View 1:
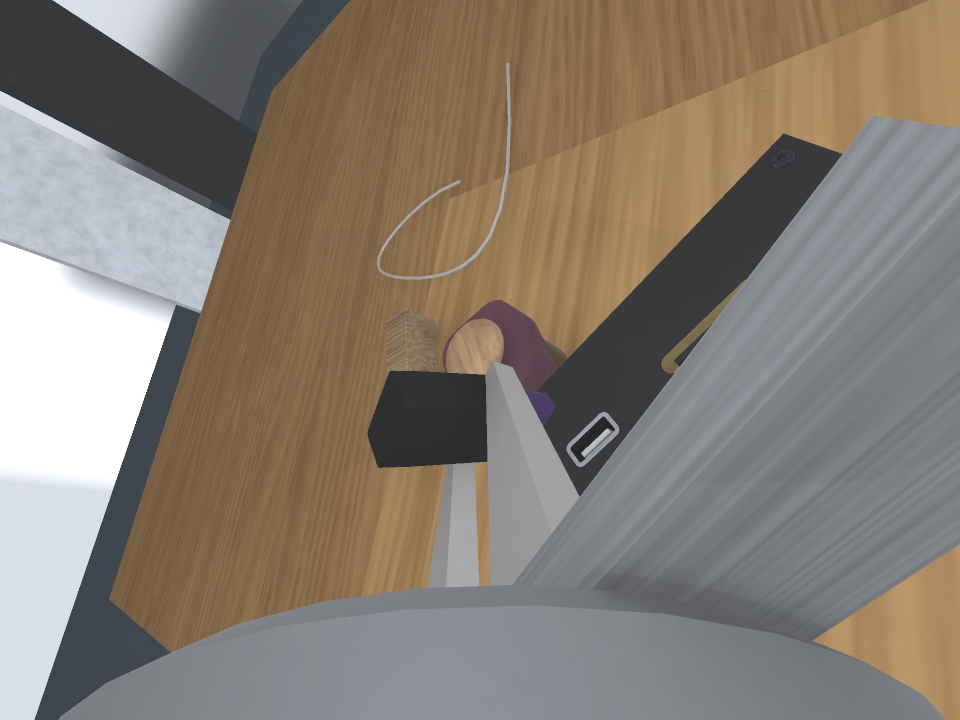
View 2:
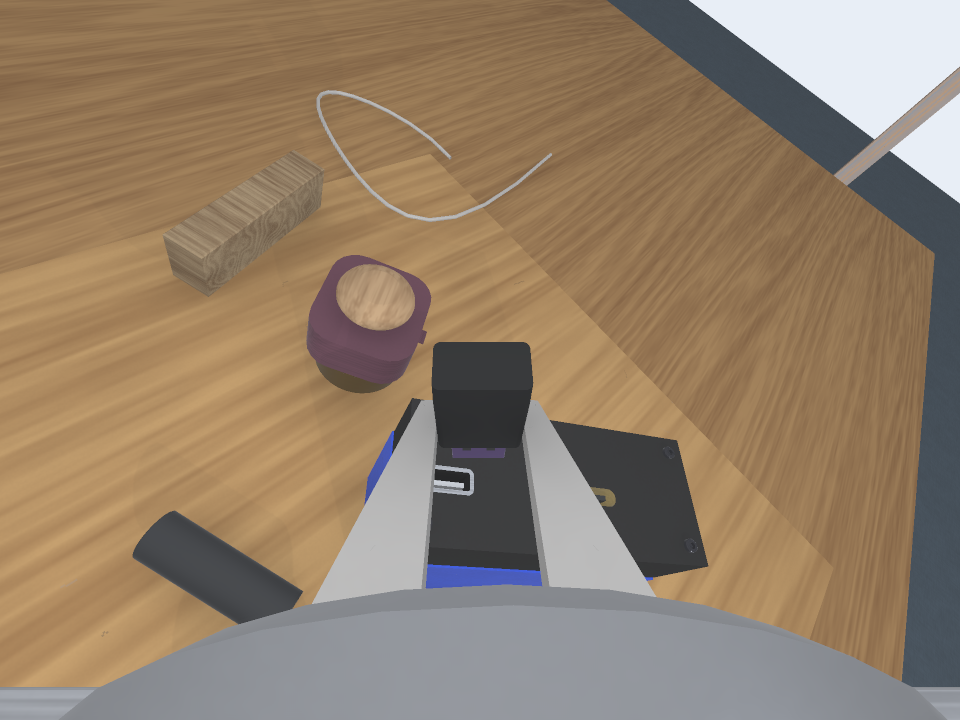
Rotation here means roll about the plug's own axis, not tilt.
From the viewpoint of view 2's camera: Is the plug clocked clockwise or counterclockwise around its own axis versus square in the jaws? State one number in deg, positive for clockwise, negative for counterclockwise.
0
